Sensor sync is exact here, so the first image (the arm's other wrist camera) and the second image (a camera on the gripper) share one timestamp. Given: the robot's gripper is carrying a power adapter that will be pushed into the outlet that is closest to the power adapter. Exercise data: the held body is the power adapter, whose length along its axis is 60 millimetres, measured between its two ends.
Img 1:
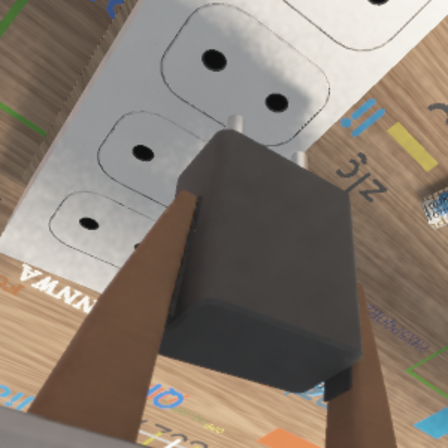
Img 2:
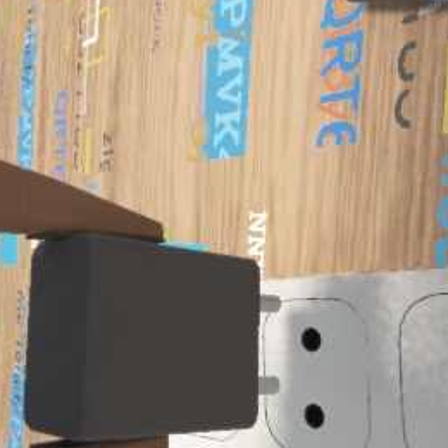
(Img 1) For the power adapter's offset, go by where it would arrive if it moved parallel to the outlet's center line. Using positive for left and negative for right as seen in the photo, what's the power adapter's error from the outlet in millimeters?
-8.0 mm

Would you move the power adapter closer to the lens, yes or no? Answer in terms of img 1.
Yes

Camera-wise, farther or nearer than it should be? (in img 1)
Farther

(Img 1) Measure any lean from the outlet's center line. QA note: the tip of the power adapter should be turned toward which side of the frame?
Right
